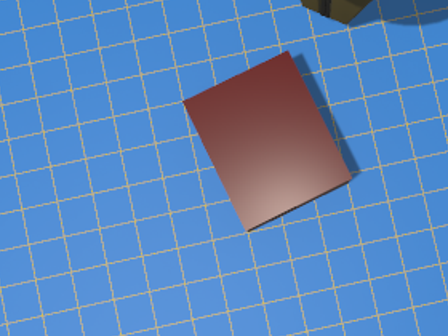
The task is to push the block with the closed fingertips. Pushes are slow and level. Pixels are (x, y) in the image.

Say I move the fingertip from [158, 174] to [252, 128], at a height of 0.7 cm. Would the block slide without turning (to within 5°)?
No
